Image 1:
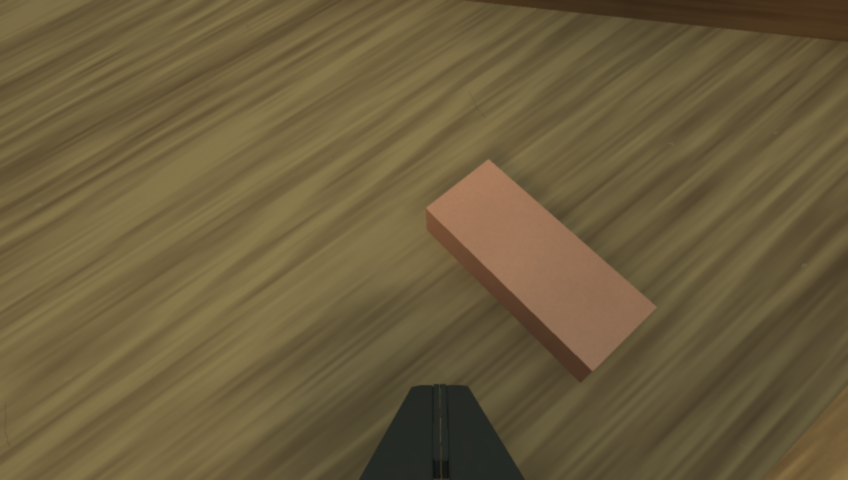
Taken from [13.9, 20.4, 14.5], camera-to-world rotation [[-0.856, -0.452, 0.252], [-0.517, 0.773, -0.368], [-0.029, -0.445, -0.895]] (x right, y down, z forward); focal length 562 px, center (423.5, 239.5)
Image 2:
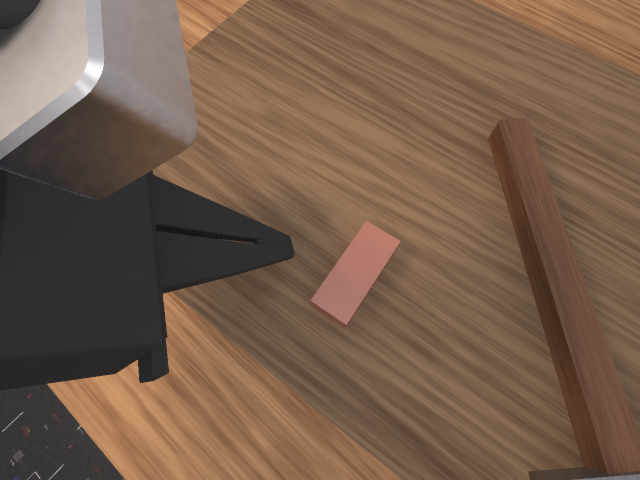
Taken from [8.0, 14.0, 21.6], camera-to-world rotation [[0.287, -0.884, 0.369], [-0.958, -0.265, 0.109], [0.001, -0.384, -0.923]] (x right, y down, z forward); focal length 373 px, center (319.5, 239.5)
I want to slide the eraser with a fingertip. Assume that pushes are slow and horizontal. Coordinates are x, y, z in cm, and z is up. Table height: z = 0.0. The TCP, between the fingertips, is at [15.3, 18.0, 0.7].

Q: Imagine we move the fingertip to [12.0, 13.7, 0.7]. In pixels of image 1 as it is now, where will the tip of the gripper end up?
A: [639, 312]

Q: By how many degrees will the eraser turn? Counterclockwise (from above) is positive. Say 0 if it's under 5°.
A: 35
